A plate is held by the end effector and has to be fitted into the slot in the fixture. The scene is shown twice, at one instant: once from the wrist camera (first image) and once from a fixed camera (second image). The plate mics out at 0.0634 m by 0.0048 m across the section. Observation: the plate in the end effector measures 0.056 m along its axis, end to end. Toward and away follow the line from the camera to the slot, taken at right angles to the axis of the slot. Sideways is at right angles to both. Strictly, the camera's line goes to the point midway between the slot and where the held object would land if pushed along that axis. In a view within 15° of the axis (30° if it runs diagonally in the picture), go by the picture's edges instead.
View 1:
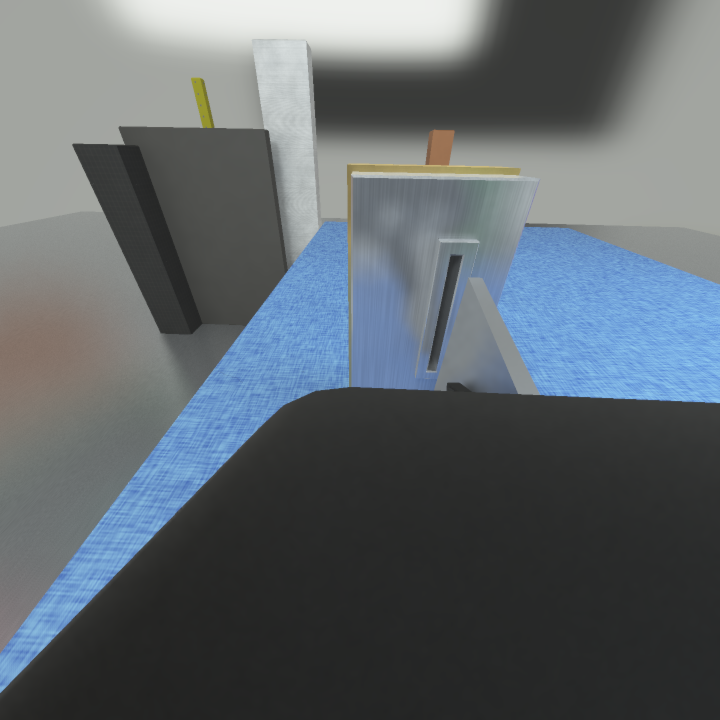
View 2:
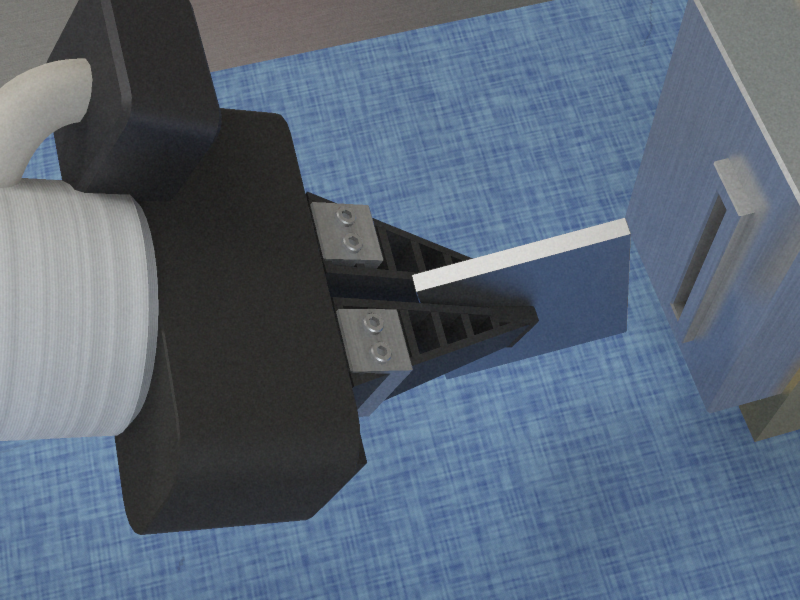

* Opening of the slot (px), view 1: (442, 321)
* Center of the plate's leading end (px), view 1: (453, 343)
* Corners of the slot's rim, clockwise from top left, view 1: (451, 255), (462, 255), (436, 371), (427, 371)
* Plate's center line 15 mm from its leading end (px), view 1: (459, 368)
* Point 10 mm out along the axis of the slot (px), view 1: (447, 331)
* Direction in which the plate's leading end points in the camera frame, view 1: [0.07, -0.70, 0.71]
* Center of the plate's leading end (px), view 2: (626, 279)
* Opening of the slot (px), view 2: (695, 261)
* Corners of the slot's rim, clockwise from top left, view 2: (717, 192), (725, 209), (677, 319), (671, 304)
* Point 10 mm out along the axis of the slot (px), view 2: (661, 270)
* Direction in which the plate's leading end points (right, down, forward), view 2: [0.96, -0.26, -0.05]
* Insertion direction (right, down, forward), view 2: [0.96, -0.25, 0.10]
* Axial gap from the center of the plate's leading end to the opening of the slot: 2.05 cm
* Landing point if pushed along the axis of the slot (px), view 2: (695, 261)
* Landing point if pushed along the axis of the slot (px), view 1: (442, 321)
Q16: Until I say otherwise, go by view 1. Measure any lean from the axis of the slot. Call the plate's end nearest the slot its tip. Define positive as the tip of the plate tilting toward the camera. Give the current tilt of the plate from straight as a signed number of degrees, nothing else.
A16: 5
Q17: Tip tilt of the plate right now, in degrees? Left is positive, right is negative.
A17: -7°
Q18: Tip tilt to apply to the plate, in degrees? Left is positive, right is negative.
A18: +7°
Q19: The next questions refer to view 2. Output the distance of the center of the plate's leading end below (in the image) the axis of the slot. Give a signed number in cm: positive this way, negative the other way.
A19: 0.00
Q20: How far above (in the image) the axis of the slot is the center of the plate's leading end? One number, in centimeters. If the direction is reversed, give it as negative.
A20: 0.00
